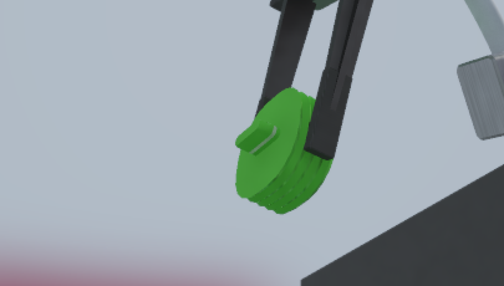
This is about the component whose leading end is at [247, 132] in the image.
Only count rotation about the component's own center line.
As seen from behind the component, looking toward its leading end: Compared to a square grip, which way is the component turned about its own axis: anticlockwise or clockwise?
Clockwise

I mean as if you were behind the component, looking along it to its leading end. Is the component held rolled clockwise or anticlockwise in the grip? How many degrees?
17° clockwise

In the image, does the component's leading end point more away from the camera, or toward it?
Toward

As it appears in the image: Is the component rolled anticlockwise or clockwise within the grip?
Anticlockwise
